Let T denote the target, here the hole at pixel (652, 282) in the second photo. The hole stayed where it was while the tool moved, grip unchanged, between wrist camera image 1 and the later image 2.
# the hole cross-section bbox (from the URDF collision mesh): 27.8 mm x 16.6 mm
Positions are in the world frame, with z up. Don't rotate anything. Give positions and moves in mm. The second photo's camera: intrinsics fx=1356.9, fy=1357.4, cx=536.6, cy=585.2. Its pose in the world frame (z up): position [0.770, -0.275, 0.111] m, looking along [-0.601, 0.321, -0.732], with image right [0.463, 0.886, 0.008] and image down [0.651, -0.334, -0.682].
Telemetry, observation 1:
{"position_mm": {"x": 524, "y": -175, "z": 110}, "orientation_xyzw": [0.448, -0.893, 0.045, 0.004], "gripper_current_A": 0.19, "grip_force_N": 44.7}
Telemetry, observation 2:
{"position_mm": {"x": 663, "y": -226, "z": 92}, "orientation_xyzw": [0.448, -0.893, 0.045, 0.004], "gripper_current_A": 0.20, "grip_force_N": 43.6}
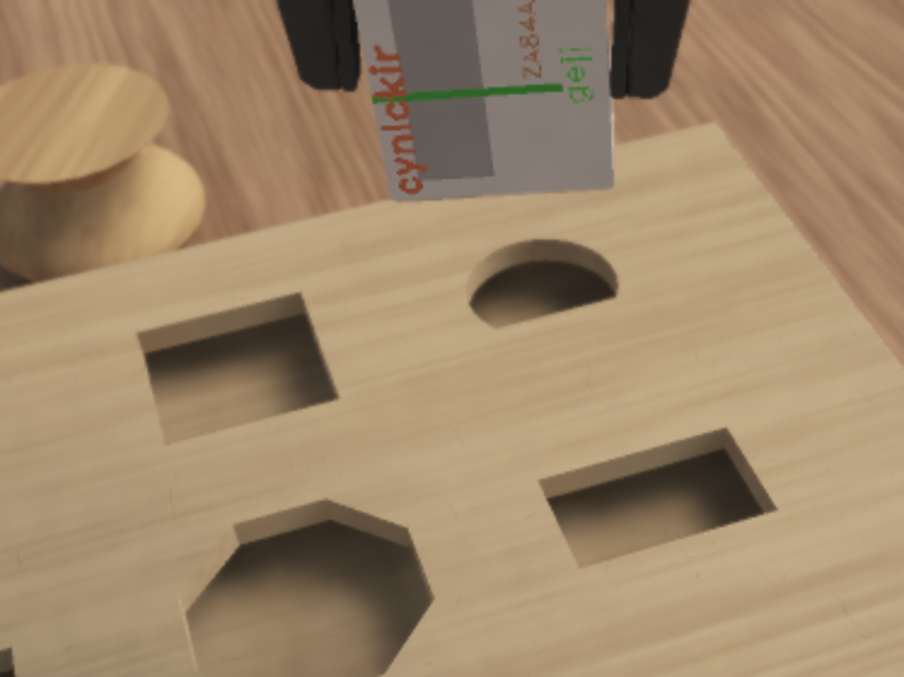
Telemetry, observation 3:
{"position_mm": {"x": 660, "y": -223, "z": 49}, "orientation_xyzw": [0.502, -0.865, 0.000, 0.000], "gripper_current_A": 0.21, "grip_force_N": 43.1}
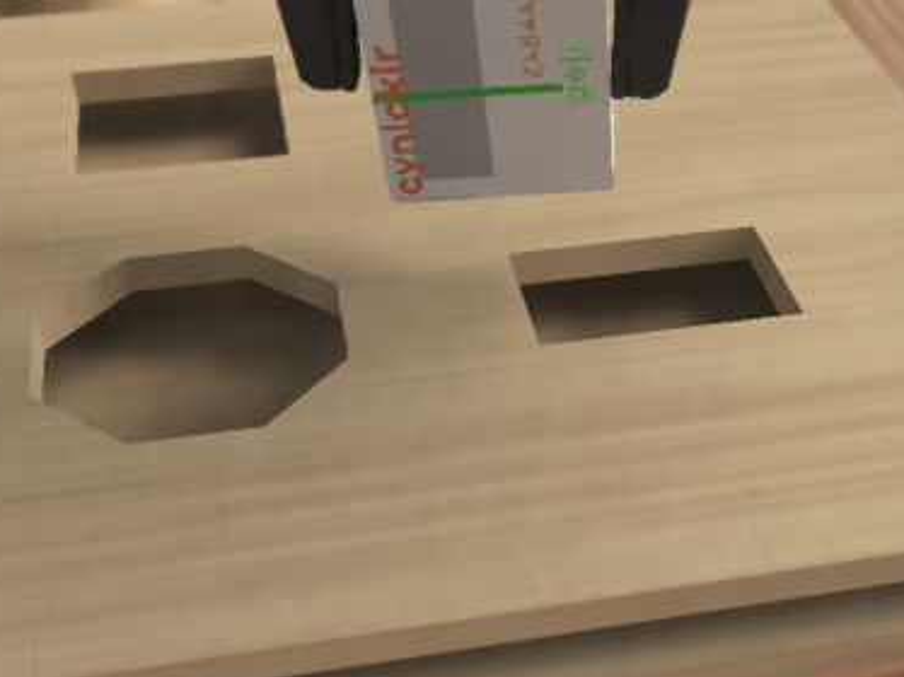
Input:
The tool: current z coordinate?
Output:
49 mm

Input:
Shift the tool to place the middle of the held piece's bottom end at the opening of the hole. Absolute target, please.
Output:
{"x": 669, "y": -210, "z": 38}

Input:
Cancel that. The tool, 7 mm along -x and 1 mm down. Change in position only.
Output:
{"x": -7, "y": 0, "z": -1}

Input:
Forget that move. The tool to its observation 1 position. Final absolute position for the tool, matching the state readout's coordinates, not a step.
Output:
{"x": 524, "y": -175, "z": 110}
